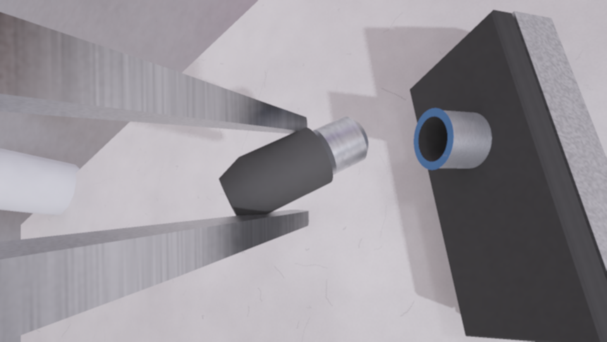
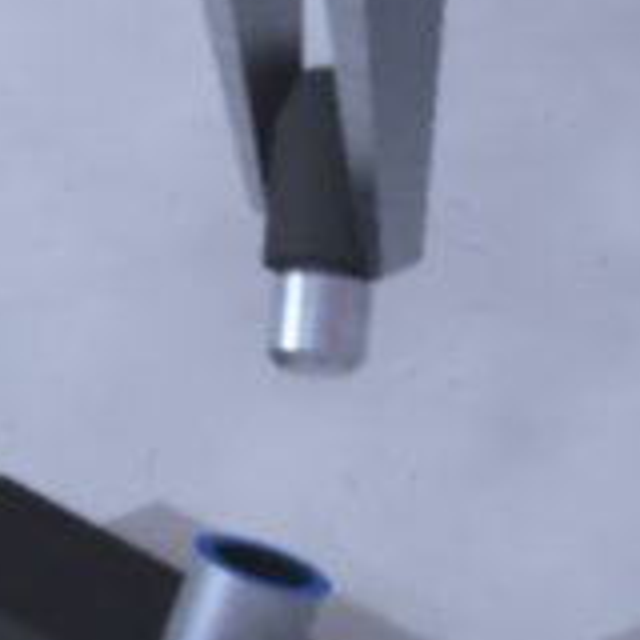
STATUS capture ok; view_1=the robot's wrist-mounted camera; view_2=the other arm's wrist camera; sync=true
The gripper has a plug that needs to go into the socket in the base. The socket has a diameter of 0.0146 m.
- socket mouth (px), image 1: (432, 139)
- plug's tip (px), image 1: (359, 135)
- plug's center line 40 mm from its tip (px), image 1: (231, 195)
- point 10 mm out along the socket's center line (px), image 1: (405, 138)
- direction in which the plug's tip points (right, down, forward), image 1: [0.87, -0.42, 0.25]
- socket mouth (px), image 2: (263, 564)
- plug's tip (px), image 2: (314, 372)
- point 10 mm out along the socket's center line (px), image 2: (288, 497)
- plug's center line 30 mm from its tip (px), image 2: (335, 155)
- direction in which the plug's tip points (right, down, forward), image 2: [-0.08, 0.97, -0.22]
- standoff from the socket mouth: 2.78 cm
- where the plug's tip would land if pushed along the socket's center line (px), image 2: (245, 563)
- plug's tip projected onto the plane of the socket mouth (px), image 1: (438, 138)
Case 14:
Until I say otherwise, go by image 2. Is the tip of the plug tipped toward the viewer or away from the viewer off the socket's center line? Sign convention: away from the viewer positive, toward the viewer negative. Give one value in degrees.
-21
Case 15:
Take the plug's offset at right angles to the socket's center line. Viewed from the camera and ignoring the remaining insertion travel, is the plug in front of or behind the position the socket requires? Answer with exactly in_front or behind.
in_front
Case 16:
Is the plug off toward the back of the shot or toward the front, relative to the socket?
Toward the front
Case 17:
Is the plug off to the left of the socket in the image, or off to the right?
It's off to the left.
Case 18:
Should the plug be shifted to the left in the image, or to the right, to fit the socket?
It should be shifted to the right.
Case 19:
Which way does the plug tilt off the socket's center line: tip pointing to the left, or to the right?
right
